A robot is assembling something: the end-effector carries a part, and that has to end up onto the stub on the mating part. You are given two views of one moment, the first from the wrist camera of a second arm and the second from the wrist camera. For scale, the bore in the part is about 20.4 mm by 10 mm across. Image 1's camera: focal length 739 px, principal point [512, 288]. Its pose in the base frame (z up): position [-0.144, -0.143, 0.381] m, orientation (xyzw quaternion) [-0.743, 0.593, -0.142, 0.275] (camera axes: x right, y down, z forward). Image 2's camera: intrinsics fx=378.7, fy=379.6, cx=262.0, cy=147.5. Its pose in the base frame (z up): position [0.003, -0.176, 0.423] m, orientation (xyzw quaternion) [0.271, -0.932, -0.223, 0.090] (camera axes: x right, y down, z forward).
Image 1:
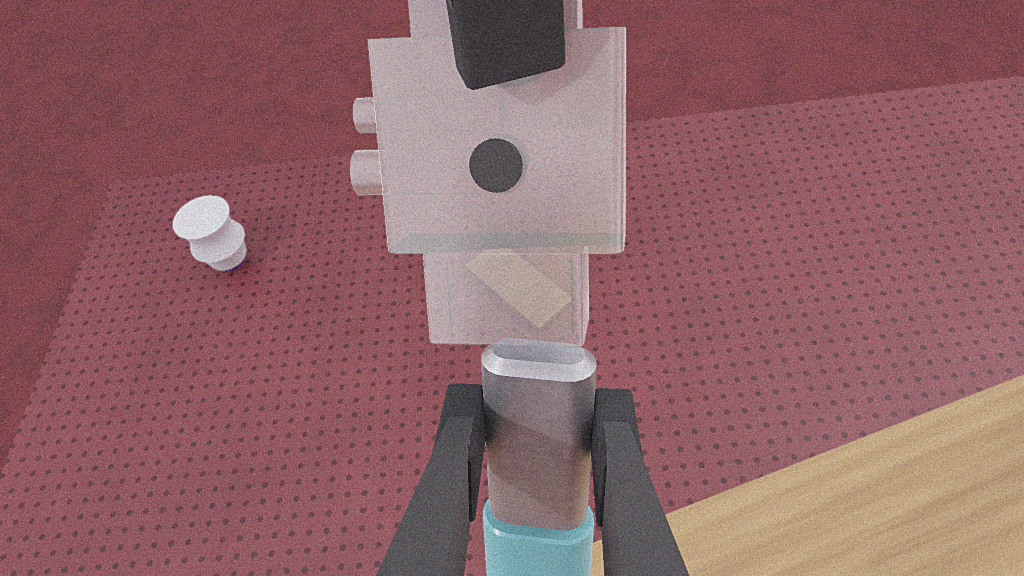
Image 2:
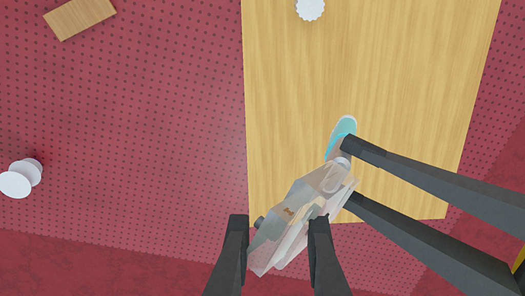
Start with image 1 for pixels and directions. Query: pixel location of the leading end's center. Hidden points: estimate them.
[512, 330]
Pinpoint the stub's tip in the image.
[538, 351]
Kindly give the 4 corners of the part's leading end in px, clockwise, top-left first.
[450, 314], [589, 316], [583, 348], [428, 344]
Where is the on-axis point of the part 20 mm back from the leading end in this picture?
[506, 209]
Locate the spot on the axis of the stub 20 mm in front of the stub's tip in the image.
[538, 251]
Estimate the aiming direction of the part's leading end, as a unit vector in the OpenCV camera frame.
[0.04, 0.95, 0.30]
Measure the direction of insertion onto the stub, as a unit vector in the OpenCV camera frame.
[0.02, 0.82, 0.57]
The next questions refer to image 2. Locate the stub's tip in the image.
[334, 176]
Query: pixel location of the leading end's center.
[334, 191]
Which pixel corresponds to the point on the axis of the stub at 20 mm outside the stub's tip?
[331, 193]
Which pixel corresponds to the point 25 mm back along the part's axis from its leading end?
[312, 208]
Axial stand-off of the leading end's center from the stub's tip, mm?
6.2 mm
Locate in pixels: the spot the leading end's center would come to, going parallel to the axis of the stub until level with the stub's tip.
[335, 186]
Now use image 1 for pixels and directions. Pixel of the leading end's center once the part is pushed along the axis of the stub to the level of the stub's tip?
[512, 358]
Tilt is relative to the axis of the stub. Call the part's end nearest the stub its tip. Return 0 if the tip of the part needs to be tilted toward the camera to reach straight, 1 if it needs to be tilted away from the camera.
1
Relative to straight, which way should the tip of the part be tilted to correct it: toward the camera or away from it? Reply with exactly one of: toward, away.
away
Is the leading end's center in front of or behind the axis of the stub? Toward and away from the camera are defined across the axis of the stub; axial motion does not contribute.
In front
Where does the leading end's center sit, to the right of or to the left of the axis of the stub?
Left
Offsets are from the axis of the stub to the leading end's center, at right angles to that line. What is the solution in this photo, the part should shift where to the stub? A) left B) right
B
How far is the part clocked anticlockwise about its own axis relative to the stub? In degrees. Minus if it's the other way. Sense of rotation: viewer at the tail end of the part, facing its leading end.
0
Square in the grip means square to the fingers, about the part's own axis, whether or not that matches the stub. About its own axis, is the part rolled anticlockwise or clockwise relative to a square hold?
Clockwise
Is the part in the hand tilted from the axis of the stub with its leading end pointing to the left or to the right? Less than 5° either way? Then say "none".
none
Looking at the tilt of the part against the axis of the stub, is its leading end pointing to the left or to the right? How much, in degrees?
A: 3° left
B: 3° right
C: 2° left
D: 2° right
D
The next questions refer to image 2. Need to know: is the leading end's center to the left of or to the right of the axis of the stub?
Right
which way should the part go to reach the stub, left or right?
left
